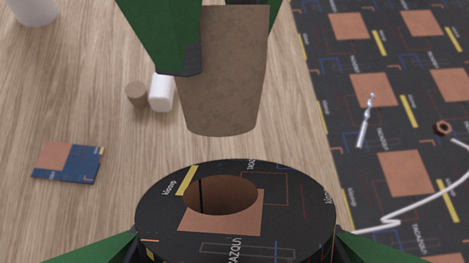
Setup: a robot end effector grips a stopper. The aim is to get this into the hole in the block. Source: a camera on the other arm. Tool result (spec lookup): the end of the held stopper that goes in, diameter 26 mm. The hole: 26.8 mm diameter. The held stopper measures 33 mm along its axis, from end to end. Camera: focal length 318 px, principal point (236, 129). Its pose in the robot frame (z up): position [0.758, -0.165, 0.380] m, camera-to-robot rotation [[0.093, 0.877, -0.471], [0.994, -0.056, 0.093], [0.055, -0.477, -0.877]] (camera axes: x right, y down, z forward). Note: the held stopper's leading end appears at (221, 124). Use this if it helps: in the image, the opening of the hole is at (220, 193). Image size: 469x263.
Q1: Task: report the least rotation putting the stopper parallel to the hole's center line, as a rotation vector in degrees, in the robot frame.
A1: [0, 0, 0]

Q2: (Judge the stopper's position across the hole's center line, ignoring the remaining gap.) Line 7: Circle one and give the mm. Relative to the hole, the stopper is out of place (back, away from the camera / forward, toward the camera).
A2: Forward, toward the camera, 9.0 mm

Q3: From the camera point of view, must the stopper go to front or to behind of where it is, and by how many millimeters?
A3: To behind, 9.0 mm

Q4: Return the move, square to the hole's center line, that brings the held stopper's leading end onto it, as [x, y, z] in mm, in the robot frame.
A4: [-6.8, -0.7, -6.0]

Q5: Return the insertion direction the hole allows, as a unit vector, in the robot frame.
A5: [0.66, 0.00, -0.75]

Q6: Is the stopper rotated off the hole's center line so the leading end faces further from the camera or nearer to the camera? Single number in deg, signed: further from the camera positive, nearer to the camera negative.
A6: 0

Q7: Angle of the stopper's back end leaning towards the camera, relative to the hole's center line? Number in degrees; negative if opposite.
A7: 0

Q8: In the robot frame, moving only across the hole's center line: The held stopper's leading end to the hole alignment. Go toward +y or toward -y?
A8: -y
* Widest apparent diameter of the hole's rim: 76 px
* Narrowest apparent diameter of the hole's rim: 40 px
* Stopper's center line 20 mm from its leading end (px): (219, 56)
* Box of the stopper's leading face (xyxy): [187, 114, 255, 137]
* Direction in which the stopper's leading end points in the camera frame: [0.02, 0.94, 0.34]
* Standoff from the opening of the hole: 29.0 mm
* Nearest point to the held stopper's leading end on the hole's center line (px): (217, 115)
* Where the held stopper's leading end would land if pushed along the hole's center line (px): (224, 207)
